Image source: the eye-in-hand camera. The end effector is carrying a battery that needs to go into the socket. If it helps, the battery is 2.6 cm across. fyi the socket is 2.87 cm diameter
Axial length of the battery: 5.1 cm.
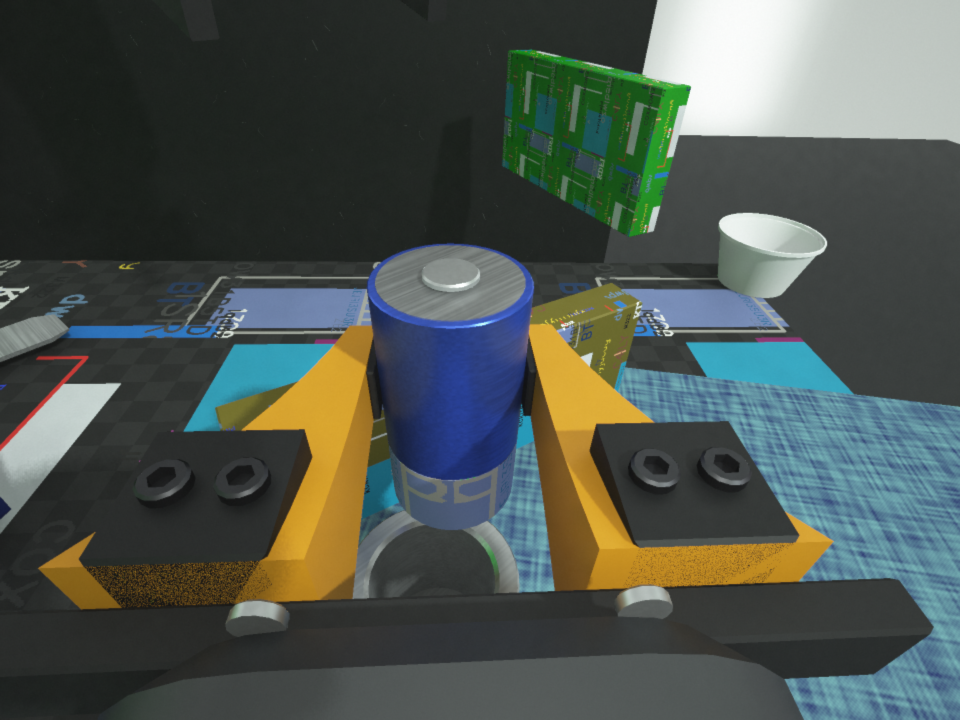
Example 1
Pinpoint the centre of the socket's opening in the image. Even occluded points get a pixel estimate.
(432, 577)
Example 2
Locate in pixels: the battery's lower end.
(453, 478)
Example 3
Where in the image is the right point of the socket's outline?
(494, 572)
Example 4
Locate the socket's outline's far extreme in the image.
(431, 521)
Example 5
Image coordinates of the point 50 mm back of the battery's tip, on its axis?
(450, 278)
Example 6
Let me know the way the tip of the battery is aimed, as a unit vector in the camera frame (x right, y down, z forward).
[-0.03, 0.77, 0.63]
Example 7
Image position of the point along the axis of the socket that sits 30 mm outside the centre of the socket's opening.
(426, 496)
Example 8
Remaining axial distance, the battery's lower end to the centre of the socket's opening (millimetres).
19.7 mm
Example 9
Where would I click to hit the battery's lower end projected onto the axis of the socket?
(428, 527)
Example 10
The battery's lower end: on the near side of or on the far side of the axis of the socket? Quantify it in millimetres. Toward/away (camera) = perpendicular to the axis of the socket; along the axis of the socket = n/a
Far side, 11.9 mm
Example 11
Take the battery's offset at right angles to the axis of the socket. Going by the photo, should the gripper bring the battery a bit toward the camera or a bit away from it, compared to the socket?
A bit toward the camera, 11.9 mm.
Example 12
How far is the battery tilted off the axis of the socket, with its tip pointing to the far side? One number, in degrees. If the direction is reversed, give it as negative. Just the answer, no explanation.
0.4
